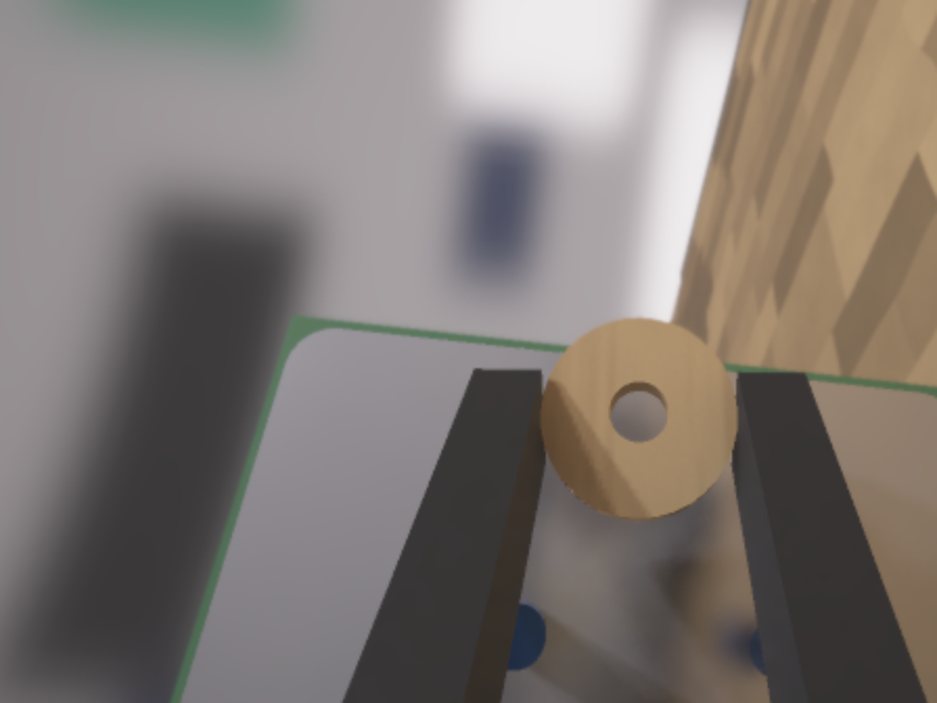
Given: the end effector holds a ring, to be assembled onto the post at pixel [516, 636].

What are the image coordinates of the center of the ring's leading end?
(639, 419)

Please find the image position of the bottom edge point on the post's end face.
(514, 670)

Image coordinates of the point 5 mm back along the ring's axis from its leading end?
(639, 414)

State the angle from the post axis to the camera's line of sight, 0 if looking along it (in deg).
3

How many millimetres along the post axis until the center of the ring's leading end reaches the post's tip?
Hard to tell when looking along the axis: about 0 to 15 mm. A look from the side would settle it.

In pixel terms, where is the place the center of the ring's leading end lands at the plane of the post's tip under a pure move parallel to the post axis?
(636, 423)

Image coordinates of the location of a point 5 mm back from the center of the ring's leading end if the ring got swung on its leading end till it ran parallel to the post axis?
(642, 414)

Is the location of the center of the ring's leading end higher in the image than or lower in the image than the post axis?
higher

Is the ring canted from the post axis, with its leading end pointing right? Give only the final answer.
yes

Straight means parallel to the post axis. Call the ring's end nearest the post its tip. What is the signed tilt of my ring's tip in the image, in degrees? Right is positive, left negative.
7°
